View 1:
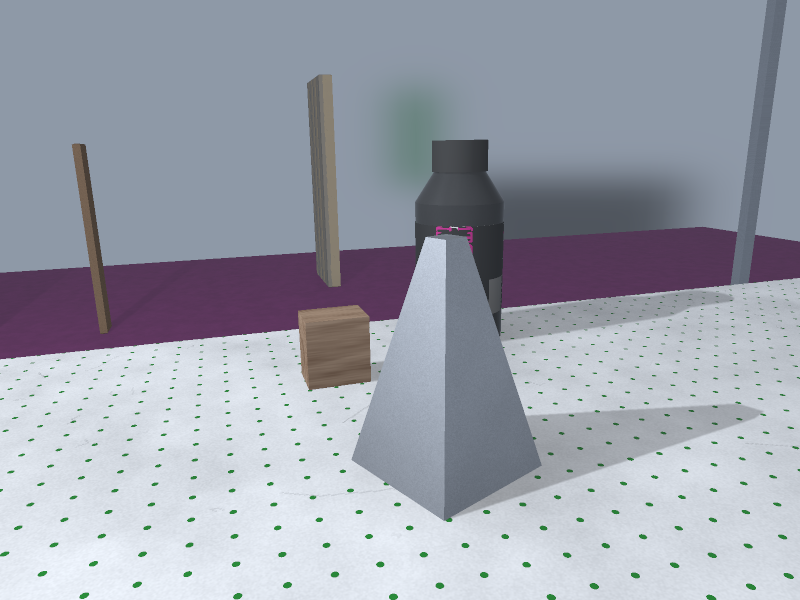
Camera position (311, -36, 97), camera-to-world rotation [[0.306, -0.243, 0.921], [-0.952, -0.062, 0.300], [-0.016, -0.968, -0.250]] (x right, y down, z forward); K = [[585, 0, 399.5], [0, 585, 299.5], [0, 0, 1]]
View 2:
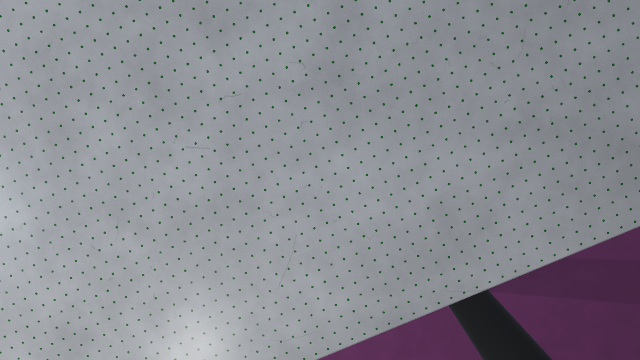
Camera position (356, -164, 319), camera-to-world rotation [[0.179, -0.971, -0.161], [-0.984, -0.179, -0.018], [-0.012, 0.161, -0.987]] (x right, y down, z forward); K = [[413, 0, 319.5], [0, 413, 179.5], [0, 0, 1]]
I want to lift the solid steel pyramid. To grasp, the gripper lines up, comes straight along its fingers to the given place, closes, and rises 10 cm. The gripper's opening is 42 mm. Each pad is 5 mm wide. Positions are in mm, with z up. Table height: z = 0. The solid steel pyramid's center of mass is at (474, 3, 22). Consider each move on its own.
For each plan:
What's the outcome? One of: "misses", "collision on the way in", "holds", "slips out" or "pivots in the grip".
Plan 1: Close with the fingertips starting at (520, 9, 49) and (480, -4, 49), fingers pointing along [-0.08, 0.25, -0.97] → collision on the way in
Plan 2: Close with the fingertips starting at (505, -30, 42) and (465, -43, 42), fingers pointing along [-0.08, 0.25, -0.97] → misses
